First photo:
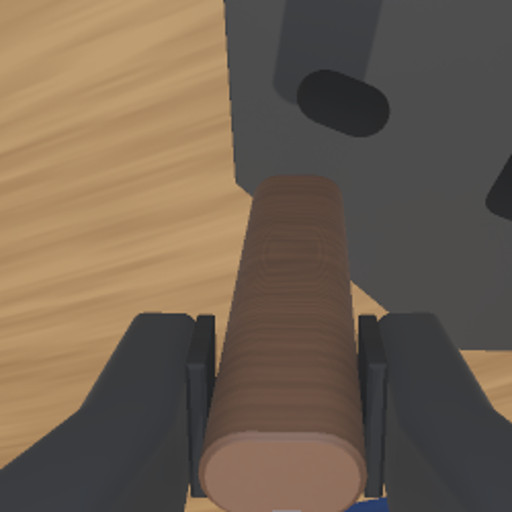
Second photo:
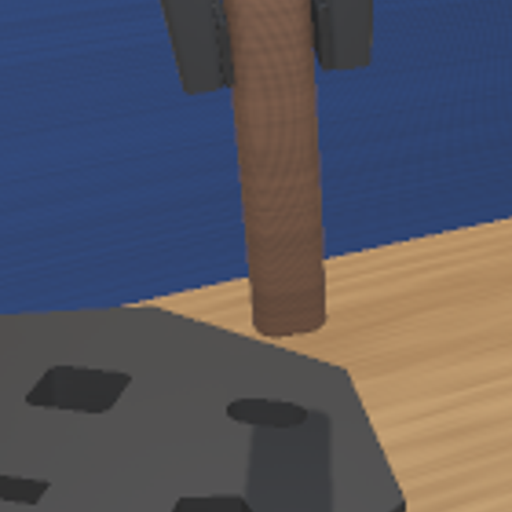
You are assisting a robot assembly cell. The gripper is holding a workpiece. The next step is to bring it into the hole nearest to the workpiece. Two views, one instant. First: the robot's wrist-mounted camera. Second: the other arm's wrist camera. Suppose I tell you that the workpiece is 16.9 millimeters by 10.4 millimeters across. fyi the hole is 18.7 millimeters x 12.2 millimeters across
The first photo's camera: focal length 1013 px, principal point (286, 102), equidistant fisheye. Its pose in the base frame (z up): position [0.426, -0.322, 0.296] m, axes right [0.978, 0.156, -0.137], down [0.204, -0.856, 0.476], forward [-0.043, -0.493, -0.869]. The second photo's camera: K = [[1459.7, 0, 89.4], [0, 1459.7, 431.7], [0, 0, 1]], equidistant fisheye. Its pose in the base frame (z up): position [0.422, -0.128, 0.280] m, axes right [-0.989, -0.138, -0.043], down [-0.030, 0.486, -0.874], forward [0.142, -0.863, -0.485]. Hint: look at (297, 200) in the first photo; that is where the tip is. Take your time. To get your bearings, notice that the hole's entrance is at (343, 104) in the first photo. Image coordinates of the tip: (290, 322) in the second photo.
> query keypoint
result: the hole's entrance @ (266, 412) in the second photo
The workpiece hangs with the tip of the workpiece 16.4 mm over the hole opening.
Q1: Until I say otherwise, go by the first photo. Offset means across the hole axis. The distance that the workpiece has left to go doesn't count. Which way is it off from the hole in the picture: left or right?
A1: Left
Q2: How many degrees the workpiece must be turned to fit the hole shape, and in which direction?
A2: 22.1° clockwise
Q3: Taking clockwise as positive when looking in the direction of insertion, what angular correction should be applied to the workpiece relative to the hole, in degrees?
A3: 22.1°
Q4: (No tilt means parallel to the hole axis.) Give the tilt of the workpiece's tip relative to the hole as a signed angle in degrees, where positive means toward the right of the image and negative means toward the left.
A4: -3.3°
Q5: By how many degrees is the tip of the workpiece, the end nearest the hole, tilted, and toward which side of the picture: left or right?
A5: 3.3° to the left
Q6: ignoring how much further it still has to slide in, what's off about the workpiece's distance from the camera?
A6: it's too far
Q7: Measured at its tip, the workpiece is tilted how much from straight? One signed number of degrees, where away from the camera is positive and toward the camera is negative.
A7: +18.0°
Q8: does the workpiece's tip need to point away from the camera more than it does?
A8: no
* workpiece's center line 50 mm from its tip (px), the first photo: (292, 305)
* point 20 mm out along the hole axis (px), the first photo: (333, 158)
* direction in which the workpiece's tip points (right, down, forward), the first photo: [0.03, -0.20, 0.98]
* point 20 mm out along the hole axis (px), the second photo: (268, 332)
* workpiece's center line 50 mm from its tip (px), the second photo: (277, 144)
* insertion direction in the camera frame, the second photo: [0.04, 0.87, 0.48]
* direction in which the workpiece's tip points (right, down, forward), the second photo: [0.14, 0.68, 0.72]
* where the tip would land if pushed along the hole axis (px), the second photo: (288, 386)
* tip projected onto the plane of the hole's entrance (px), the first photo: (308, 155)
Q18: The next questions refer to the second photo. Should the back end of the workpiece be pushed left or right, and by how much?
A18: Right, 3.6°
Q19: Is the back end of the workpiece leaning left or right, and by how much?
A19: Left, 3.6°
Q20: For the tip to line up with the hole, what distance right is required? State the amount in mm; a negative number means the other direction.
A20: -5
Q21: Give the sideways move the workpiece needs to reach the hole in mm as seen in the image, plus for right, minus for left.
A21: -5 mm
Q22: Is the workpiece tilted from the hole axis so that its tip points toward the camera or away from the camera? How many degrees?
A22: away, 17.9 degrees
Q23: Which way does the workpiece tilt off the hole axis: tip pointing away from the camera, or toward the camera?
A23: away
